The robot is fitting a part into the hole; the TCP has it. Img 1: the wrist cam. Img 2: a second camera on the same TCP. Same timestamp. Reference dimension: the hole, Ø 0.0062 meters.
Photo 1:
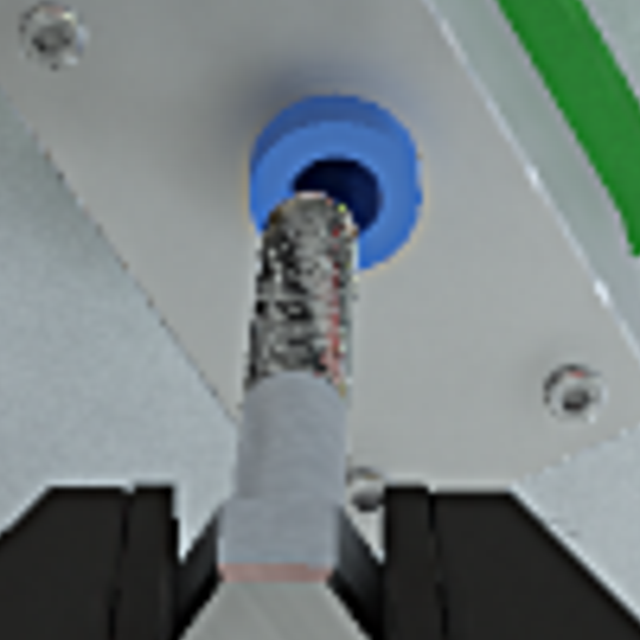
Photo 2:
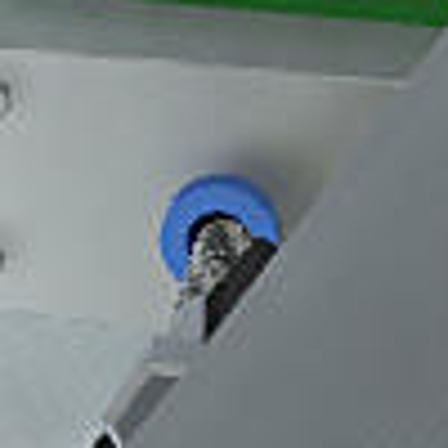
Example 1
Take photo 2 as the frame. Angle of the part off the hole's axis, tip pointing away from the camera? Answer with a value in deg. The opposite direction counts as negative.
2
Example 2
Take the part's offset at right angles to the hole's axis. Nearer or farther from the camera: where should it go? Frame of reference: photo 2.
farther
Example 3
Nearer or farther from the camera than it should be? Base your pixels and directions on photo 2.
nearer
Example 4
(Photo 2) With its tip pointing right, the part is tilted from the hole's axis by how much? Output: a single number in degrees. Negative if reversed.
-1
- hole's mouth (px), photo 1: (335,199)
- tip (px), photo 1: (309,232)
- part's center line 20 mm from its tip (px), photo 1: (296,403)
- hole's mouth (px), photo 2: (217,242)
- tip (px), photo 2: (226,250)
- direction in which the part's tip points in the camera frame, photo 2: [0.10, -0.13, 0.99]
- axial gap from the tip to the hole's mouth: 5.5 mm
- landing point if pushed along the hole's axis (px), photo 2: (232,231)
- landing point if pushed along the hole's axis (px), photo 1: (308,192)
